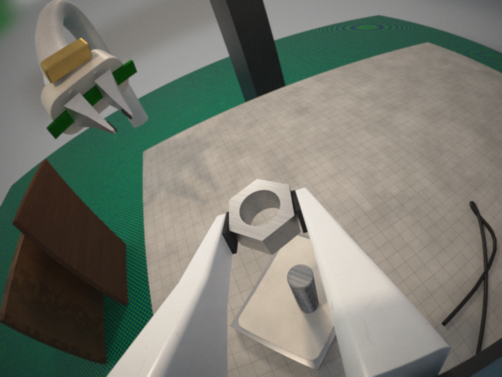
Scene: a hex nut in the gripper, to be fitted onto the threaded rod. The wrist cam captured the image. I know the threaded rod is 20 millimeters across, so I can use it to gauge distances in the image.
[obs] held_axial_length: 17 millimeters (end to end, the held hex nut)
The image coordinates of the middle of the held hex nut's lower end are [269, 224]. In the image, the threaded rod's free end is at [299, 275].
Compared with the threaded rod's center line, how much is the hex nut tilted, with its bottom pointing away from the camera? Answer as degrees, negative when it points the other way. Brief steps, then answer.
If it were straight, the hex nut would be seen about 38° from end-on
It's seen about 34° from end-on
Its top leans 38 - 34 = 4° closer to the camera, so its bottom points farther from the camera
Final answer: 4
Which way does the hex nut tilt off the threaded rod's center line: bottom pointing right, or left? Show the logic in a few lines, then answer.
Bottom at [269, 224]
10 mm back along its center line: [263, 214]
If it were straight, that would be at [264, 213]
The difference has a component of 1.5 px left
At about 1.97 px/mm, that's 1.5 / 1.97 = 0.8 mm
Its top leans asin(0.8 / 10) = 5° that way, so its bottom points right
Final answer: right
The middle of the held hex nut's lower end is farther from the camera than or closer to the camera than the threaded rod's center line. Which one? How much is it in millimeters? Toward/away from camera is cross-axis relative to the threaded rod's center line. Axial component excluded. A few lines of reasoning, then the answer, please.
Bottom at [269, 224], threaded rod at [299, 275]
Gap along the axis ≈ 63.1 mm
Pushed straight on, it lands at [288, 272]
Its miss has a component of 6.9 px farther from the camera
Scale that way ≈ 1.22 px/mm
Offset = 6.9 / 1.22 = 5.7 mm
Final answer: 5.7 mm farther
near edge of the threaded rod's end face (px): [303, 286]
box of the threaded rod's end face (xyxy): [287, 264, 312, 287]
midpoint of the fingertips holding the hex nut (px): [264, 211]
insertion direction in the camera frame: [0.27, 0.67, 0.69]
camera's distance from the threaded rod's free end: 19.0 cm
